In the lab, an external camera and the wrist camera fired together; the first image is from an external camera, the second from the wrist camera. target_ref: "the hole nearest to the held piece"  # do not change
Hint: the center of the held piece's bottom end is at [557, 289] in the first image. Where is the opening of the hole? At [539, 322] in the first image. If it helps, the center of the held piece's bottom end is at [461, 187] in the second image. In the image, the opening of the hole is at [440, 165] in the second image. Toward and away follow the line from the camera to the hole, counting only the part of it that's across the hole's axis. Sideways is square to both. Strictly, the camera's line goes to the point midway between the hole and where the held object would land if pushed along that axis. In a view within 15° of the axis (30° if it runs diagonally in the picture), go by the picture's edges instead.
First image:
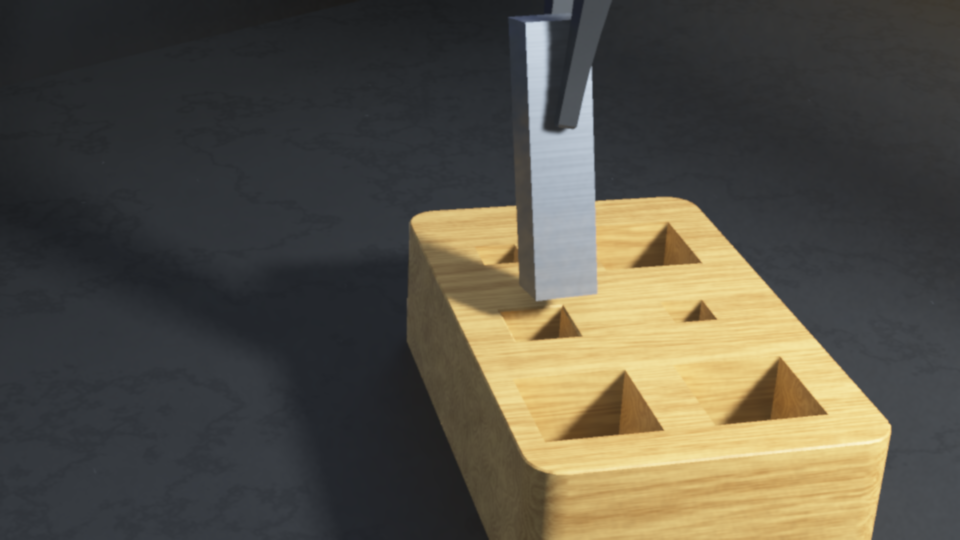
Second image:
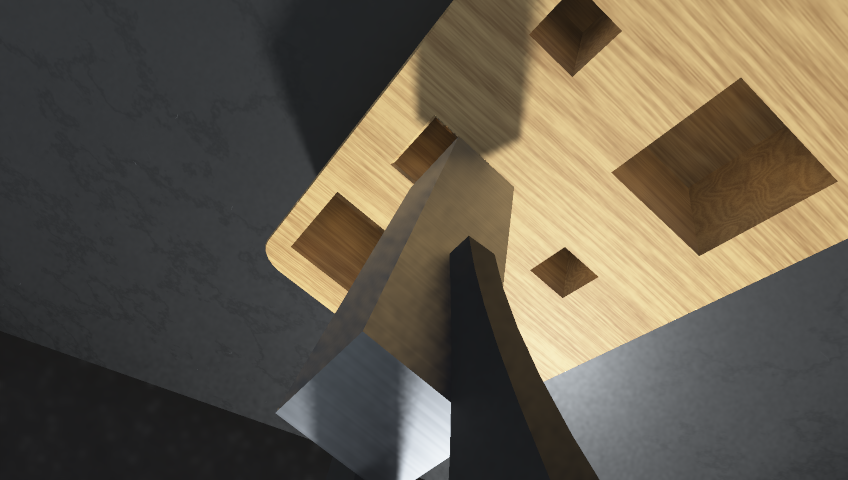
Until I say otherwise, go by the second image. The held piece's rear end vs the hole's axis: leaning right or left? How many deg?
1° right
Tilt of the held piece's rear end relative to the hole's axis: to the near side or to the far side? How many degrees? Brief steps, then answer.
Tip at [461, 187]
50 mm back along its center line: [433, 264]
If it were straight, that would be at [410, 294]
The difference has a component of 33.2 px to the near side
At about 3.05 px/mm, that's 33.2 / 3.05 = 10.9 mm
Its rear end leans asin(10.9 / 50) = 13° that way, so its tip points to the far side
So: 13° to the near side
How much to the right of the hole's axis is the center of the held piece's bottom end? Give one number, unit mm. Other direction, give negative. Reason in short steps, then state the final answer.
Tip at [461, 187], hole at [440, 165]
Gap along the axis ≈ 10.0 mm
Pushed straight in, it lands at [468, 171]
Its miss has a component of 27.9 px right
Scale that way ≈ 3.07 px/mm
Offset = 27.9 / 3.07 = 9.1 mm
So: 9.1
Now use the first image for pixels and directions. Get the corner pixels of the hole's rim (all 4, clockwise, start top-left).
[499, 310], [561, 305], [580, 335], [516, 340]
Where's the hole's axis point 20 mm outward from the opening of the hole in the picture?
[542, 273]
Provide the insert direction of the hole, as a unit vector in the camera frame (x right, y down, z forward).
[-0.05, 0.90, 0.44]
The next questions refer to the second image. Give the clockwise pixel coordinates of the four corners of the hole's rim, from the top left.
[434, 118], [490, 167], [445, 208], [393, 164]
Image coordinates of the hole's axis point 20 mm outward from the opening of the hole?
[422, 198]
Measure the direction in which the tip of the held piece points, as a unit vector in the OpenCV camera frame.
[0.19, -0.44, 0.88]
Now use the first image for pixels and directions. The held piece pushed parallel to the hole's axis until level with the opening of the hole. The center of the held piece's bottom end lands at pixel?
[556, 314]
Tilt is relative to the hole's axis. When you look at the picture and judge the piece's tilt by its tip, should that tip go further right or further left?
The tip should go further left.
